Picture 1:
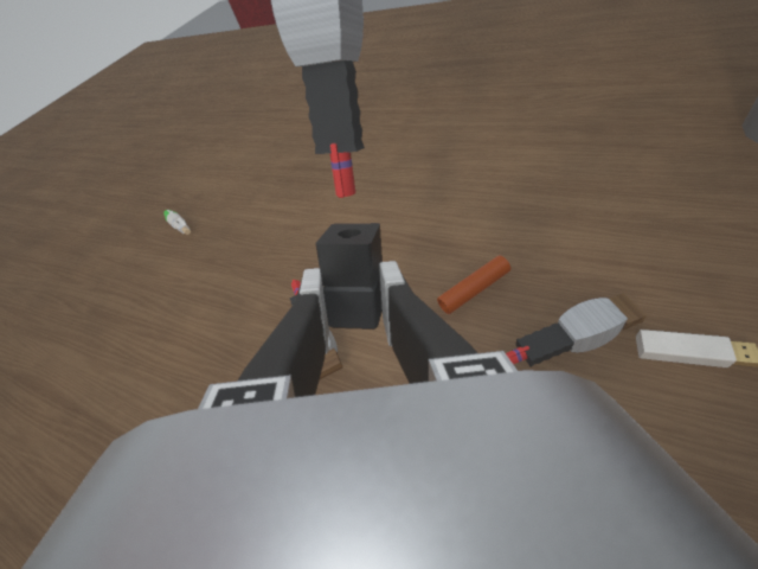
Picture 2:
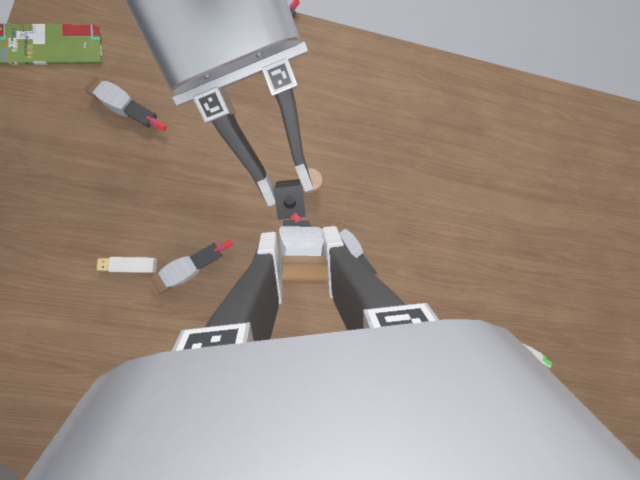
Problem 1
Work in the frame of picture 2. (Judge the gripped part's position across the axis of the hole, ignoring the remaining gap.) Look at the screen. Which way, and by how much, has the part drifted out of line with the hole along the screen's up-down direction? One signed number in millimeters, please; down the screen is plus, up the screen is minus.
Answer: +9.5 mm
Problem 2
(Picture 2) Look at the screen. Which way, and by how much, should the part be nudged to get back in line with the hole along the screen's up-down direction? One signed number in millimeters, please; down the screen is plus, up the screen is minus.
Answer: -9.5 mm
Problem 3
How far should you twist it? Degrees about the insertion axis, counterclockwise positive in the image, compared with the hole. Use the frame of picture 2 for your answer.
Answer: +9
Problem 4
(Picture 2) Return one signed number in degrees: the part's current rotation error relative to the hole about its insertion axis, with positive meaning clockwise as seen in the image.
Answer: 9
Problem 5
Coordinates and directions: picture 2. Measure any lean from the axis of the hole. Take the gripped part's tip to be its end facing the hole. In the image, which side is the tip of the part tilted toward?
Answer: Left
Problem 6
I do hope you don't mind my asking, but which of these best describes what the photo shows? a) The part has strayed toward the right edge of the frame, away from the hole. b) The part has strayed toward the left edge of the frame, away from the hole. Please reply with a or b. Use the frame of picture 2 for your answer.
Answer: a
